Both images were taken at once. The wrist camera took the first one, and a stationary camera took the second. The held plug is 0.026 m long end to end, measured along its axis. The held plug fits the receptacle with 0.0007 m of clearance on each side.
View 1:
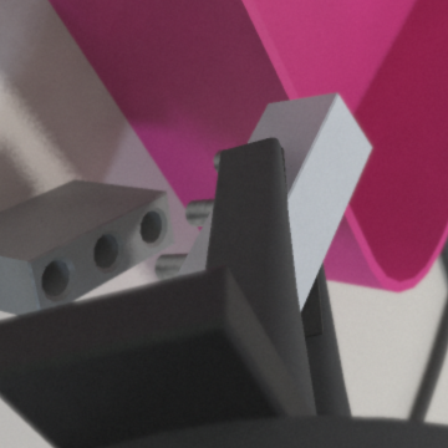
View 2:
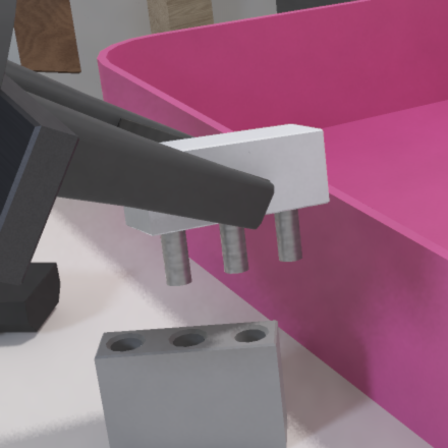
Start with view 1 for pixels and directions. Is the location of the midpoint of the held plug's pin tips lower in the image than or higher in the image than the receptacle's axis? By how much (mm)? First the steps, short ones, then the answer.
Leading end at [194, 213], receptacle at [109, 251]
Gap along the axis ≈ 11.7 mm
Pushed straight in, it lands at [144, 206]
Its miss has a component of 50.7 px up in the image
Scale that way ≈ 5.64 px/mm
Offset = 50.7 / 5.64 = 9.0 mm
Answer: 9.0 mm higher
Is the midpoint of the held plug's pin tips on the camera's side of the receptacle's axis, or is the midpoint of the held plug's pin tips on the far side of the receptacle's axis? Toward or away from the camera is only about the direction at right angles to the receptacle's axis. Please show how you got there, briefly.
View 1: leading end at [194, 213], receptacle at [109, 251]
View 2: leading end at [236, 270], receptacle at [188, 337]
Let g be the gap along the axis, d the offset away from view 1's camera, and s the offset downward in view 1
s ≈ -9.0 mm
In view 1 it looks 13.1 mm out along the axis: 0.73 g + 0.68 d + 0.03 s = 13.1
In view 2 it looks 11.8 mm out along the axis: 0.89 g - 0.27 d - 0.37 s = 11.8
Solving: g = 11.7 mm, d = 7.1 mm
Answer: far side
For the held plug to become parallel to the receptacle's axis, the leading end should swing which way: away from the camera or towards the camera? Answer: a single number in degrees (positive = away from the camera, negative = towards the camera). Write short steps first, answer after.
If it were straight, the held plug would be seen about 52° from end-on
It's seen about 47° from end-on
Its tail end leans 52 - 47 = 5° towards the camera, so its leading end points away from the camera
Answer: -5
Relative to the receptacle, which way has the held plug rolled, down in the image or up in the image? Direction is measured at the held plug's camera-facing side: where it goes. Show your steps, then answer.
Across its leading end, its midline runs from [159, 278] to [227, 154]
Matched to the receptacle, that would run from [139, 243] to [243, 187]
So it's rolled about 30° down in the image
Answer: down
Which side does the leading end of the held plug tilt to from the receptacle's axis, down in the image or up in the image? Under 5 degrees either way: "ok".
down
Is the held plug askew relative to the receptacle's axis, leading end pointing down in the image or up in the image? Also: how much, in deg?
9 degrees down
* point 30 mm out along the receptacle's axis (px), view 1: [249, 277]
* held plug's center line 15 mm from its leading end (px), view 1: [261, 208]
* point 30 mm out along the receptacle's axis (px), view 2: [168, 196]
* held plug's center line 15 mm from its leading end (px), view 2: [228, 196]
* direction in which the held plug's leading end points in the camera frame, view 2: [0.05, 0.96, 0.26]
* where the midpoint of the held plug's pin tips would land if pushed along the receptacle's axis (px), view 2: [242, 322]
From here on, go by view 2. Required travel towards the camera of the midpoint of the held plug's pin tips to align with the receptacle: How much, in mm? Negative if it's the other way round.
3.4
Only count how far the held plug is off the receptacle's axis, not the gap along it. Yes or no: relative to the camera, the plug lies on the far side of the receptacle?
Yes
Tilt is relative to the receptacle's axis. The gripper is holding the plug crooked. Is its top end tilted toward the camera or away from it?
away
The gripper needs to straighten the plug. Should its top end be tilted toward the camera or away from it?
toward
